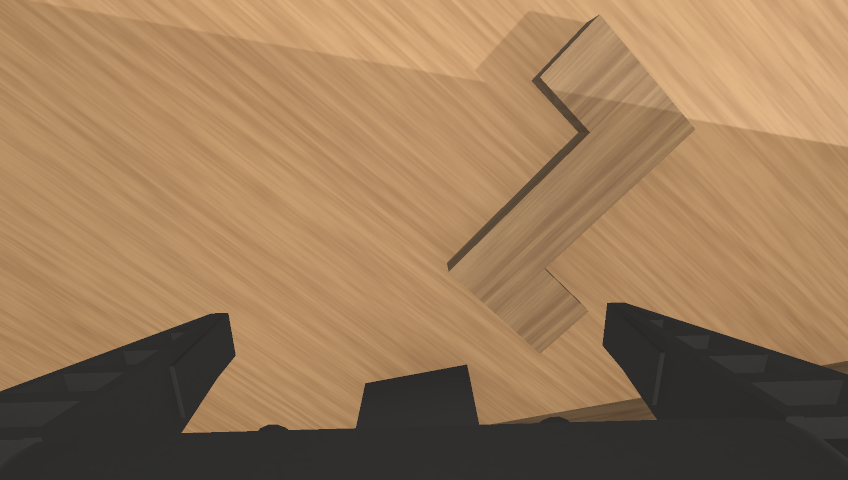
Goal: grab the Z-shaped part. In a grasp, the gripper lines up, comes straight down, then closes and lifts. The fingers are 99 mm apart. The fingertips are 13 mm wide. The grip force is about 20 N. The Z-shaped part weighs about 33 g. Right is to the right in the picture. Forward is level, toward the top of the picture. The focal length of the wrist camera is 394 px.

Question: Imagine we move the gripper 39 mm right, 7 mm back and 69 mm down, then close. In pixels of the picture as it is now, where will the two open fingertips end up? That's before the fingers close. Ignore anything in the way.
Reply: (395, 268) and (619, 262)

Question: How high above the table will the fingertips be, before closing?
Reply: 4 mm

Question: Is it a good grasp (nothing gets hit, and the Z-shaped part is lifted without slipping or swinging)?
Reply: Yes
